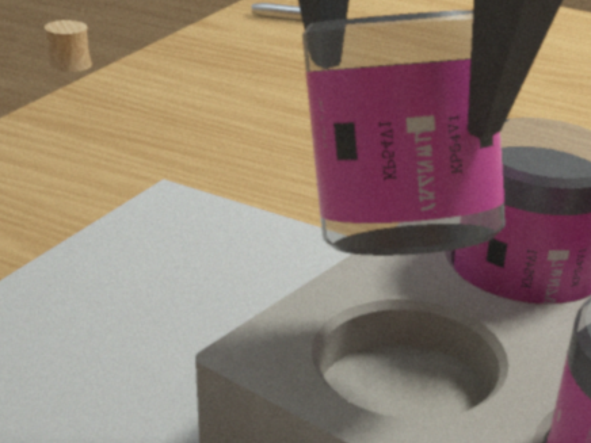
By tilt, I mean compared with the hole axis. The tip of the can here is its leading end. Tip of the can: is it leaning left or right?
Right.
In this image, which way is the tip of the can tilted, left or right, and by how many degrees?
Right, 10 degrees
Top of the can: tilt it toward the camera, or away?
Toward
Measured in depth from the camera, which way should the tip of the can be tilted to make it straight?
Away from the camera
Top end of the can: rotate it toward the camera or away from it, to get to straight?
Toward
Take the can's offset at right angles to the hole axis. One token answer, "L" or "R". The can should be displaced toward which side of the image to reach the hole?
R
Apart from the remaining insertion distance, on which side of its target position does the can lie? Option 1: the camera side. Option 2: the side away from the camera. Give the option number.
2
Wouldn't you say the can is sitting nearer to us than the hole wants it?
No
